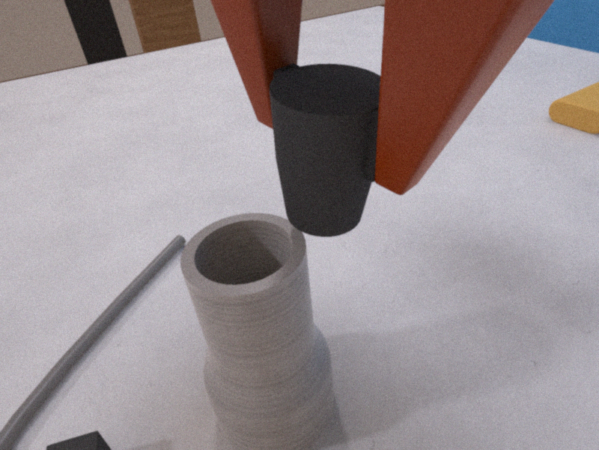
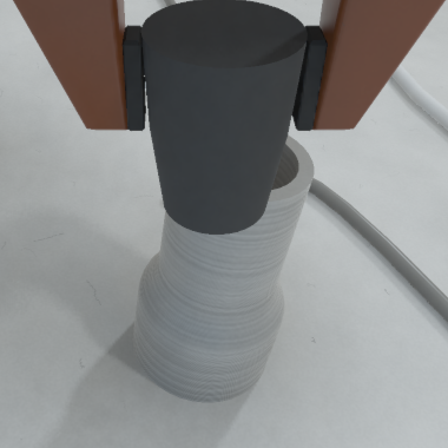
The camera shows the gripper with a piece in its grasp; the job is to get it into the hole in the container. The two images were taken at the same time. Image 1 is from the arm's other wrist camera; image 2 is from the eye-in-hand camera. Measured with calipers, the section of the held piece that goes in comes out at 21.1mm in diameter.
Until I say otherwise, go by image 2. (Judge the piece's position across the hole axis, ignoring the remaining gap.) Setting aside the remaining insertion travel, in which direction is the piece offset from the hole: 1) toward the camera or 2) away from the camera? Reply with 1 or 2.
1
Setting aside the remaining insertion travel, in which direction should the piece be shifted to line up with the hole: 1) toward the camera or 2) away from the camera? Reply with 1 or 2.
2
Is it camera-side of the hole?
Yes.
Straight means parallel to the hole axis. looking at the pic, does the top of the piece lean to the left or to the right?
left
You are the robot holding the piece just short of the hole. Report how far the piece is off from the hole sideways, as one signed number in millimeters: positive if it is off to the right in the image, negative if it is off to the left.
-4 mm
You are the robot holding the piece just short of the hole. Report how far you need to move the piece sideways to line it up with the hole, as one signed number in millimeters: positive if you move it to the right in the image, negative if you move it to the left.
+4 mm
